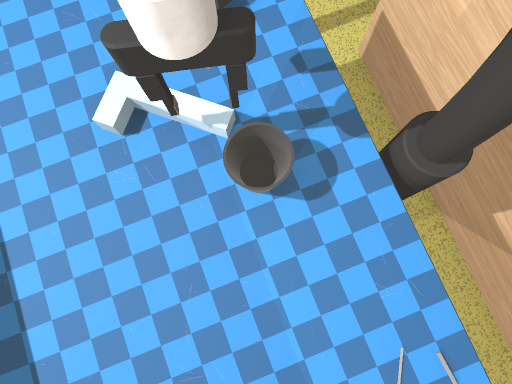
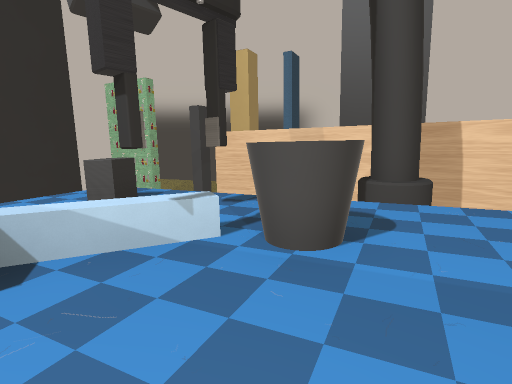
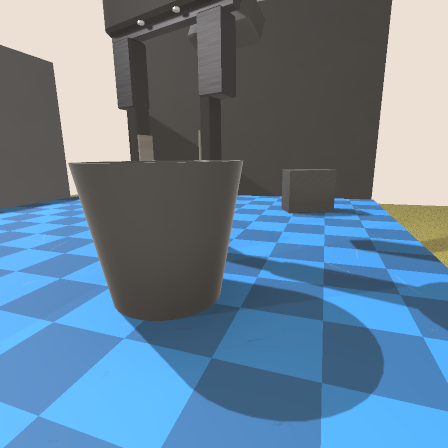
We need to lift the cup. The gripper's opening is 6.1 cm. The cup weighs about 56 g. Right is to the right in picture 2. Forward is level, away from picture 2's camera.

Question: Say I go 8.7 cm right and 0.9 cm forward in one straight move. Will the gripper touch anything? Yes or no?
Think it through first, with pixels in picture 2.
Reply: Path of the gripper's tip: (179, 147) to (299, 145)
Height above the table: 6.8 cm to 6.8 cm
After 3.1 cm, a finger hits the cup at (260, 142).
Answer: Yes
